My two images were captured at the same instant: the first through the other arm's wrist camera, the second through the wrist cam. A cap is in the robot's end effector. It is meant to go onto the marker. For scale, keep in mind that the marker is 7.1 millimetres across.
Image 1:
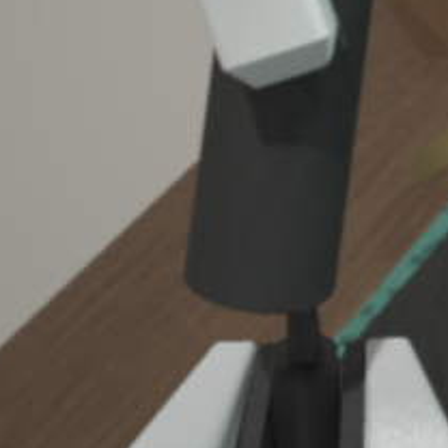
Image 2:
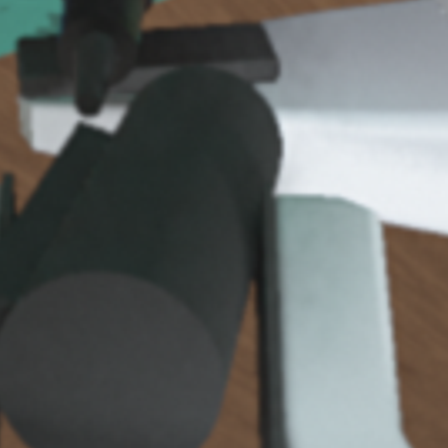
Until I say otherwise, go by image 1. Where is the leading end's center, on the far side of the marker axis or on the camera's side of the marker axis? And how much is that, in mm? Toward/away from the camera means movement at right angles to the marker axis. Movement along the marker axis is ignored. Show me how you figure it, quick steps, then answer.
Image 1: leading end at [260, 282], marker at [300, 256]
Image 2: leading end at [201, 145], marker at [88, 106]
Let g be the gap along the axis, d the offset away from image 1's camera, and s the offset to the right in image 1
s ≈ -3.5 mm
In image 1 it looks -1.7 mm out along the axis: 0.9 g + 0.43 d + 0.01 s = -1.7
In image 2 it looks 8.6 mm across the axis (right is positive): -0.95 d - 0.32 s = 8.6
Solving: g = 1.9 mm, d = -7.9 mm
=> camera's side, 7.9 mm
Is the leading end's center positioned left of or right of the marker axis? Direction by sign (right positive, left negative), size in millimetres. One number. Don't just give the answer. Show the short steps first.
Leading end at [260, 282], marker at [300, 256]
Gap along the axis ≈ 1.9 mm
Pushed straight on, it lands at [261, 304]
Its miss has a component of 41.0 px left
Scale that way ≈ 11.56 px/mm
Offset = 41.0 / 11.56 = 3.5 mm
=> -3.5
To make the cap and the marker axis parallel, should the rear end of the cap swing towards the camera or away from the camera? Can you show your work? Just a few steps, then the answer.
If it were straight, the cap would be seen about 63° from end-on
It's seen about 69° from end-on
Its rear end leans 69 - 63 = 6° away from the camera, so its leading end points towards the camera
=> towards
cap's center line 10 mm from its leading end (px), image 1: [276, 159]
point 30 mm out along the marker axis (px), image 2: [54, 335]
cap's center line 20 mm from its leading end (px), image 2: [160, 246]
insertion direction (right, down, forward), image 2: [0.04, -0.53, 0.85]
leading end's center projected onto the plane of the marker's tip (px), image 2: [201, 133]
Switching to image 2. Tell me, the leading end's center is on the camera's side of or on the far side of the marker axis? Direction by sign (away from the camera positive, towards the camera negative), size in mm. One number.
1.5
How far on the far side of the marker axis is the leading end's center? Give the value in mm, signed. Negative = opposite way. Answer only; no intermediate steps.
1.5
